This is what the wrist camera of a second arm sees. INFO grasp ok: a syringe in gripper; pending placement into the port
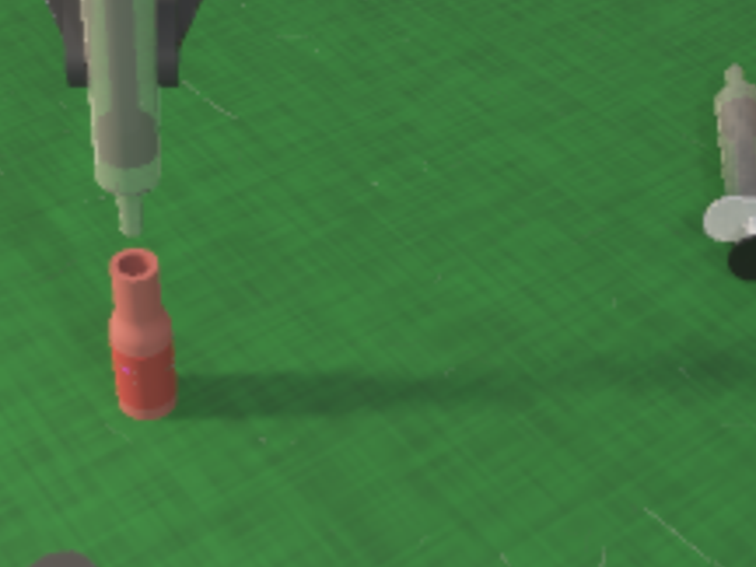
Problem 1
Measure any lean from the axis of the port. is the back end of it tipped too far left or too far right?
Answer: right
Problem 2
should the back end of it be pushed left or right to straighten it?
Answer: left
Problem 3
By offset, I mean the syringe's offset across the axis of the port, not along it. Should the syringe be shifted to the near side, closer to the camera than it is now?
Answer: Yes
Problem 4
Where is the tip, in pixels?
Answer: (132, 229)
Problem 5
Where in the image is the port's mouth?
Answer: (134, 264)
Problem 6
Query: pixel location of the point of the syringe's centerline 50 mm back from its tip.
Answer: (120, 30)
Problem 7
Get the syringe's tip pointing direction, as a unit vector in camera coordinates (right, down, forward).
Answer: [-0.07, 0.64, 0.76]
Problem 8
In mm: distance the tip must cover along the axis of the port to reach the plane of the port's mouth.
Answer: 6.3 mm
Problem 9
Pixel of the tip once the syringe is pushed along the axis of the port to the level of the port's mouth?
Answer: (134, 250)
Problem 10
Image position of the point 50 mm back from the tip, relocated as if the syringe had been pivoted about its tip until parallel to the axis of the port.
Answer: (111, 28)
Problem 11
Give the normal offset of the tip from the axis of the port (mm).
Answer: 4.4 mm
